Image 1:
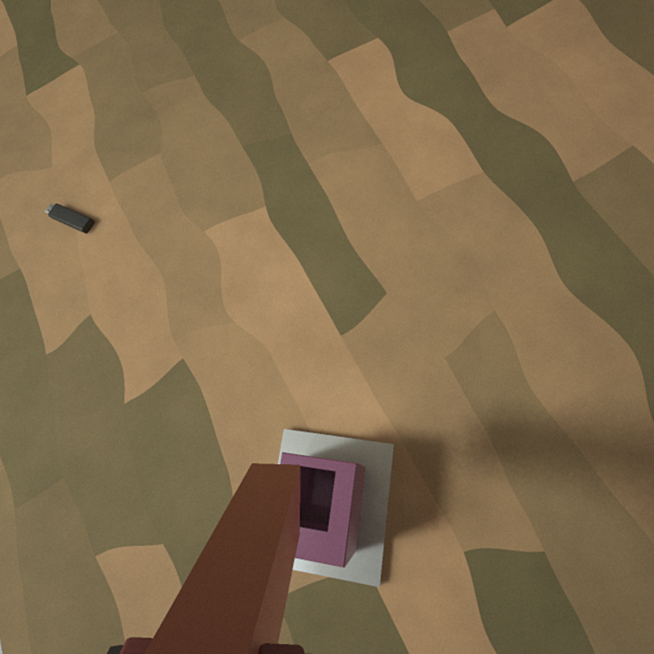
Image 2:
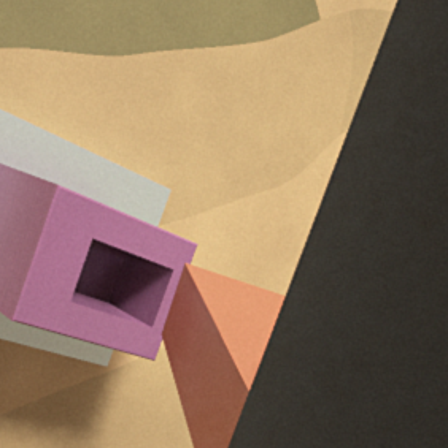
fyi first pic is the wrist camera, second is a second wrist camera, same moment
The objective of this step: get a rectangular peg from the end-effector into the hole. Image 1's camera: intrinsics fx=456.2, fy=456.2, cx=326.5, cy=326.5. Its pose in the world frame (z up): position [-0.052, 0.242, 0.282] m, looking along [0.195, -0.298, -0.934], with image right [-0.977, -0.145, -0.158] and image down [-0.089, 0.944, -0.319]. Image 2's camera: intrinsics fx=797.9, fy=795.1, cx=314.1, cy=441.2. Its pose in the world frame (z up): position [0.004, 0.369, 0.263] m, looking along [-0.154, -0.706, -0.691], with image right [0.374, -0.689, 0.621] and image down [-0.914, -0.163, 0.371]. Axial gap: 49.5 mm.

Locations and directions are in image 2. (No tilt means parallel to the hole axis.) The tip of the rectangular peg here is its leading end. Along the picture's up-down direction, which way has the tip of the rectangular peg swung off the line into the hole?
Upward

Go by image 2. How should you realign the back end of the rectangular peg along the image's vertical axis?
Tilt it up

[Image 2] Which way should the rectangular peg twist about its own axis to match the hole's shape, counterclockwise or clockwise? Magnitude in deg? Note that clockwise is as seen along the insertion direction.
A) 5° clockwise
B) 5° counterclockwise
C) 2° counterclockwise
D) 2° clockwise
A

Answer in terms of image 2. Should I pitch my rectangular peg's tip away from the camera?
No.

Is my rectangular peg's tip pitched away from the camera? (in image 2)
Yes.

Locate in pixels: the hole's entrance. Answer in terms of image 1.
(312, 497)

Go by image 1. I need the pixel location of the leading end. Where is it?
(275, 498)

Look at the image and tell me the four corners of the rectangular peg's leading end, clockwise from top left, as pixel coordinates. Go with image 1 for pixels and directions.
(251, 463), (300, 464), (299, 534), (251, 532)

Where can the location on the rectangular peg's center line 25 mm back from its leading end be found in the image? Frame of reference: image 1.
(263, 534)

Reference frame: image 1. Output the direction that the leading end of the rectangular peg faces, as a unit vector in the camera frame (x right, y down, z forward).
[0.04, -0.07, 1.00]

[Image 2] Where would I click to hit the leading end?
(226, 315)

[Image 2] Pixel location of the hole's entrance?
(123, 285)

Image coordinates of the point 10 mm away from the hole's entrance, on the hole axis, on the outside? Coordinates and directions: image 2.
(140, 293)

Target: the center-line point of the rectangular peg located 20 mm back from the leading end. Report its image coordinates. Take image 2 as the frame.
(240, 341)

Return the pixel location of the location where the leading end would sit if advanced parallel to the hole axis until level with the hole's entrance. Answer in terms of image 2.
(130, 269)

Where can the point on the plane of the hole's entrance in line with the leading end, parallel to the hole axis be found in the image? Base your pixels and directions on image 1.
(303, 495)

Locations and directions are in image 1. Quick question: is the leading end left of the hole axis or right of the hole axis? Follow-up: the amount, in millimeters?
5 mm left

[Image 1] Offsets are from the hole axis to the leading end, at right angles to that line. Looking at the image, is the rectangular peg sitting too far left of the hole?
Yes
